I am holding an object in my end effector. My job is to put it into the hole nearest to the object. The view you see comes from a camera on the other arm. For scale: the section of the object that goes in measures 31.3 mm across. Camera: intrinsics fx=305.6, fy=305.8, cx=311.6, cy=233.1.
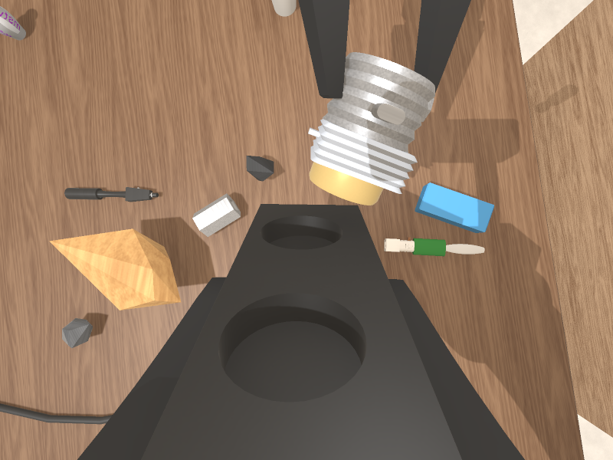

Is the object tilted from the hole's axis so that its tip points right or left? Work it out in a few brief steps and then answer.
Tip at (342, 189)
30 mm back along its center line: (371, 119)
If it were straight, that would be at (346, 114)
The difference has a component of 25.7 px right
At about 2.58 px/mm, that's 25.7 / 2.58 = 10.0 mm
Its rear end leans asin(10.0 / 30) = 19° that way, so its tip points left
Answer: left
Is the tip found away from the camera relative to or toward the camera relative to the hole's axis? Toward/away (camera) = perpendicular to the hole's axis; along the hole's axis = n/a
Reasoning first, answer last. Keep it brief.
Tip at (342, 189), hole at (301, 230)
Gap along the axis ≈ 14.2 mm
Pushed straight in, it lands at (340, 220)
Its miss has a component of 11.2 px away from the camera
Scale that way ≈ 0.91 px/mm
Offset = 11.2 / 0.91 = 12.3 mm
Answer: away
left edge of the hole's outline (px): (261, 229)
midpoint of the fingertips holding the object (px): (379, 98)
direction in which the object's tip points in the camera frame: [-0.35, 0.86, 0.37]
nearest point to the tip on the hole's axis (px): (301, 197)
